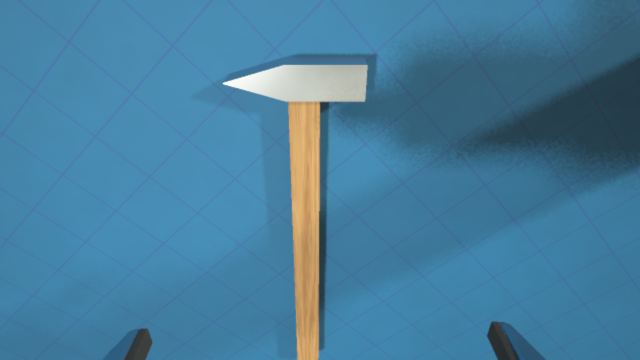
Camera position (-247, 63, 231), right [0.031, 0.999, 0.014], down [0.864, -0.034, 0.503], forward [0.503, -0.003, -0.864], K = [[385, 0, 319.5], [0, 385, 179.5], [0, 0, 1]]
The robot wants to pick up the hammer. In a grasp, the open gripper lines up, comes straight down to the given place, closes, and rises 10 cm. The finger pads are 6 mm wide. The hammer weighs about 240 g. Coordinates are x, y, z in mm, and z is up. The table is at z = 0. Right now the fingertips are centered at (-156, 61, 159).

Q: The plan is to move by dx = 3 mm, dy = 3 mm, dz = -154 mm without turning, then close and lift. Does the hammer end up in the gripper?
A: Yes.

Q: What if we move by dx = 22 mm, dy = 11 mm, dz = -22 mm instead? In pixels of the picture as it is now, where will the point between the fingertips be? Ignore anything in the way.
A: (352, 320)

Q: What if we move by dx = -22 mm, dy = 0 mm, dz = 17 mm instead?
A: (318, 332)

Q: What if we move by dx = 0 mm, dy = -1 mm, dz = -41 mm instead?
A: (316, 238)

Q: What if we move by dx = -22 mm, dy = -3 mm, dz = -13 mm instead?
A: (306, 239)

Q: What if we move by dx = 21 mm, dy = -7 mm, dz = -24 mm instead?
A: (302, 314)
